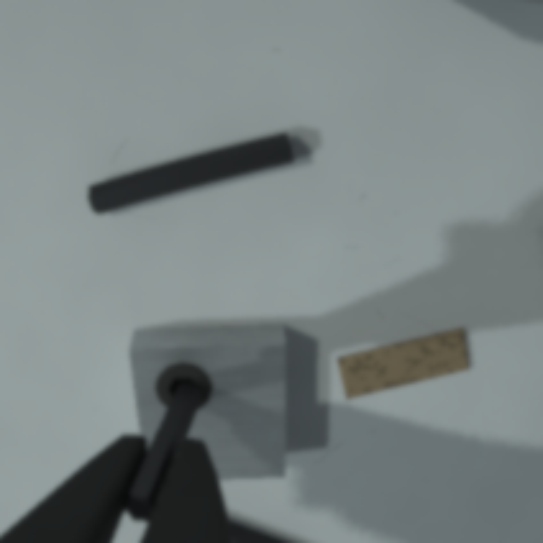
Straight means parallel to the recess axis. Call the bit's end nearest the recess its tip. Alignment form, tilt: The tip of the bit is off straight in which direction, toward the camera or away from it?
The tip is off straight by 2.7° away from the camera.

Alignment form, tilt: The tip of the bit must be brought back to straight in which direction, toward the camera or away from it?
The tip must be brought back 2.7° toward the camera.

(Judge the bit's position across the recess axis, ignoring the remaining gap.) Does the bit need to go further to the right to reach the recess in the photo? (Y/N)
N

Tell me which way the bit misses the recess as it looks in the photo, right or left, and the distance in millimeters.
Right, 2 millimeters

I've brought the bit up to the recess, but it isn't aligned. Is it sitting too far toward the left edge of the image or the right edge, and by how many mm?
The right edge, 2 mm

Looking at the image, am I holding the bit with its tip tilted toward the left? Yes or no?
No

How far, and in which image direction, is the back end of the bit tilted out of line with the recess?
9.2° to the left

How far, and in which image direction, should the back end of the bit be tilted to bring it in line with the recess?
9.2° to the right
